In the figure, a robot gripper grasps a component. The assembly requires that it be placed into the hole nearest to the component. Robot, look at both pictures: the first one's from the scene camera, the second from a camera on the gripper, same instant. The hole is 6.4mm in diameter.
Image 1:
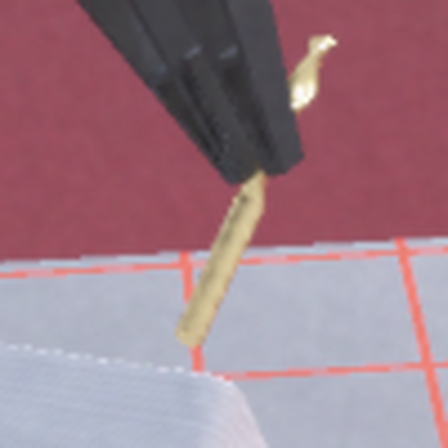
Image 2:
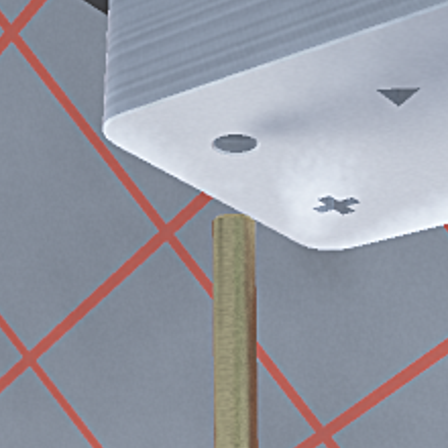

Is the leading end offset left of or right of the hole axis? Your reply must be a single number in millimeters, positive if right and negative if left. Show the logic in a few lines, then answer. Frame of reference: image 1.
Leading end at [187, 339], hole at [180, 401]
Gap along the axis ≈ 12.1 mm
Pushed straight in, it lands at [172, 397]
Its miss has a component of 8.3 px left
Scale that way ≈ 5.23 px/mm
Offset = 8.3 / 5.23 = 1.6 mm
Final answer: -1.6
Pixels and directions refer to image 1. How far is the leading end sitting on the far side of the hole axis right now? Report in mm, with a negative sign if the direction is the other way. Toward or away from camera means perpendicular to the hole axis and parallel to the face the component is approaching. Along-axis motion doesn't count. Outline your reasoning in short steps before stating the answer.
Image 1: leading end at [187, 339], hole at [180, 401]
Image 2: leading end at [233, 217], hole at [235, 145]
Let g be the gap along the axis, d the offset away from image 1's camera, and s the offset to the right in image 1
s ≈ -1.6 mm
In image 1 it looks 11.8 mm out along the axis: 0.94 g - 0.34 d = 11.8
In image 2 it looks -0.2 mm across the axis (right is positive): 0.81 d - 0.58 s = -0.2
Solving: g = 12.0 mm, d = -1.4 mm
Final answer: -1.4
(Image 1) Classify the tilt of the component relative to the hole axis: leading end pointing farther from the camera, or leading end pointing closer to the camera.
Closer
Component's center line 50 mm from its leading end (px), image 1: [280, 134]
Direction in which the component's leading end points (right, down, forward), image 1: [-0.39, 0.85, -0.35]
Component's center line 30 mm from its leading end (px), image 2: [236, 432]
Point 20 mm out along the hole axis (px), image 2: [234, 275]
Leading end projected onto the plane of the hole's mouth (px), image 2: [234, 138]
